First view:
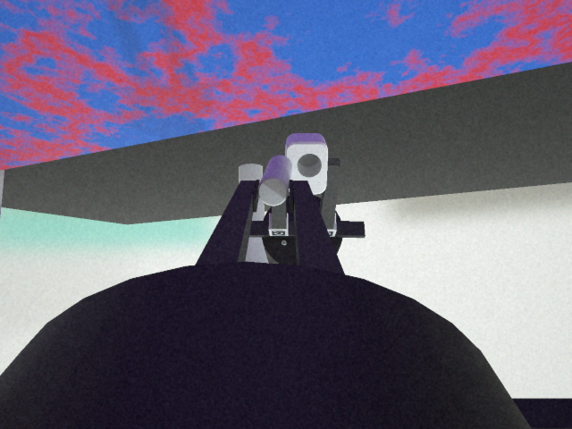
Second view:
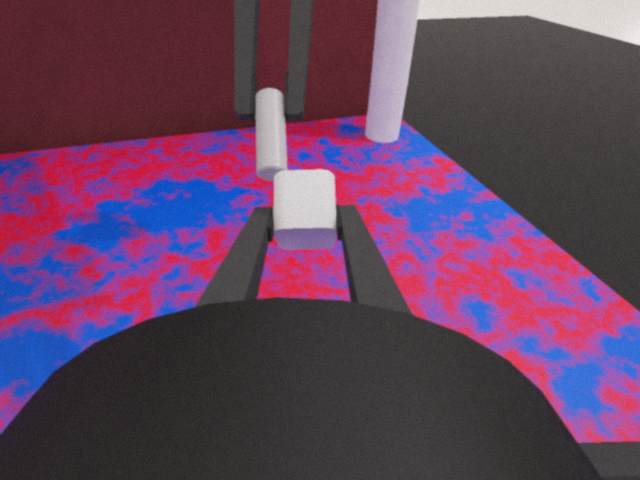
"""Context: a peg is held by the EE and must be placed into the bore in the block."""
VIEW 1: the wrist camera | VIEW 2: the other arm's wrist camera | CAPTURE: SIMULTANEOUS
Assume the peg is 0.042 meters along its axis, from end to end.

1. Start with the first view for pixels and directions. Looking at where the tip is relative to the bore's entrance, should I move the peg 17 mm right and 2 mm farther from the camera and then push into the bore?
Not yet. Tilt the peg's back end 2 degrees right, pivoting on its tip. Then make that move, and push it straight in.
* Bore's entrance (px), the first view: [309, 165]
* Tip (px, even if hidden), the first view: [280, 166]
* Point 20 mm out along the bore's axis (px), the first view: [310, 176]
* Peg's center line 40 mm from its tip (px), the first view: [273, 190]
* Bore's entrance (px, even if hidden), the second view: [309, 187]
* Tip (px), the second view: [272, 174]
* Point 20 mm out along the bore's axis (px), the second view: [308, 147]
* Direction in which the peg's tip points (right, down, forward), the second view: [0.06, 0.95, -0.29]
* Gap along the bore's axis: 8 mm
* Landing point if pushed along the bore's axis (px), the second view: [272, 190]
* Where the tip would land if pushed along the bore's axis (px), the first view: [280, 163]
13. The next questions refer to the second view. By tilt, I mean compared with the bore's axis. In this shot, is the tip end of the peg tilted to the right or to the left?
It's tilted to the right.
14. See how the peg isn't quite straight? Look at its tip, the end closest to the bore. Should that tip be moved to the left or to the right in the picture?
Left
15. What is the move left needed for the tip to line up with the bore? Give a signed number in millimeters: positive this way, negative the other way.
-17
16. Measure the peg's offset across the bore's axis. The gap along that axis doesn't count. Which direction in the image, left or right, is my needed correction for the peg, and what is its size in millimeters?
Right, 17 mm
